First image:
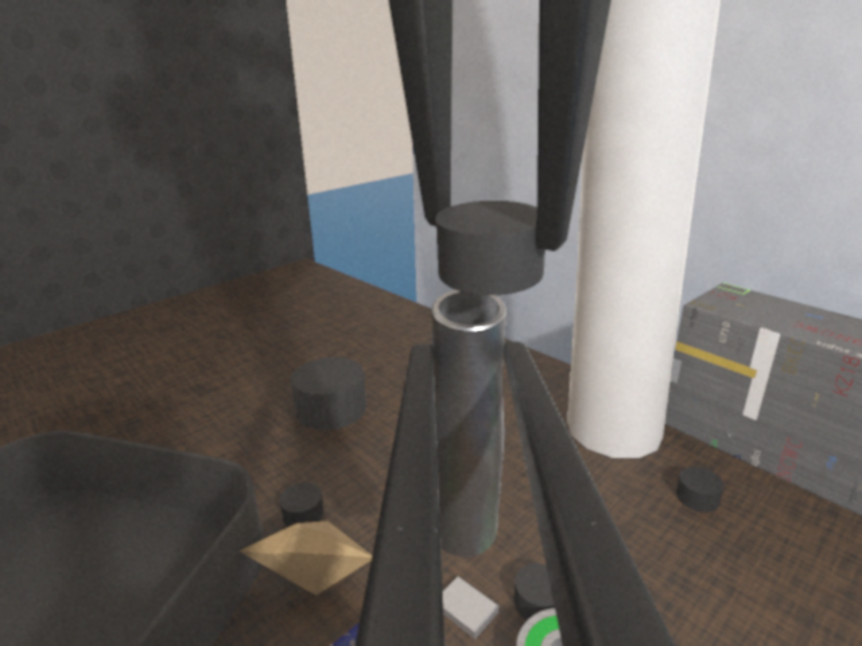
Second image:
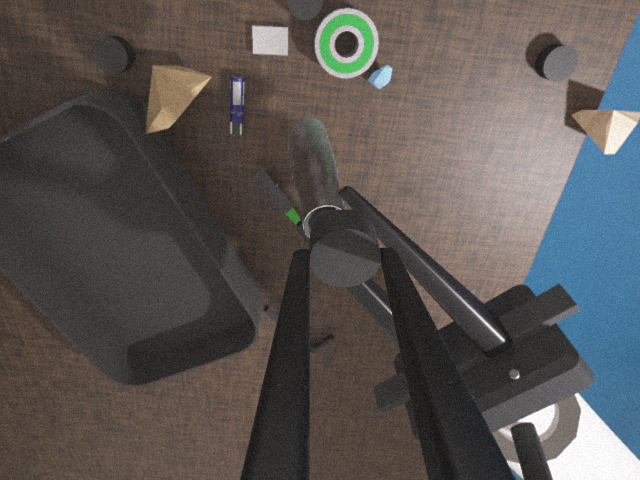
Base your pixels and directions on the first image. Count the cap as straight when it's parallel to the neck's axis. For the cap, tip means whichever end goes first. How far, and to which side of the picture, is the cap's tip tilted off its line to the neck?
2.2° to the right
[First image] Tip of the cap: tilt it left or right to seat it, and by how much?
Left by 2.2°
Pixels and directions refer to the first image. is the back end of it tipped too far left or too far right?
left
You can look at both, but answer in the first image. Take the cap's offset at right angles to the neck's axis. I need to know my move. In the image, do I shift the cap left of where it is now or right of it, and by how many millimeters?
Left of it, 4.8 mm
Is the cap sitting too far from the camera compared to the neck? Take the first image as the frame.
No
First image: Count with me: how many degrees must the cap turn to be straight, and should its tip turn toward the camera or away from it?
6.4 degrees, away from the camera.
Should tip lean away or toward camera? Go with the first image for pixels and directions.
away
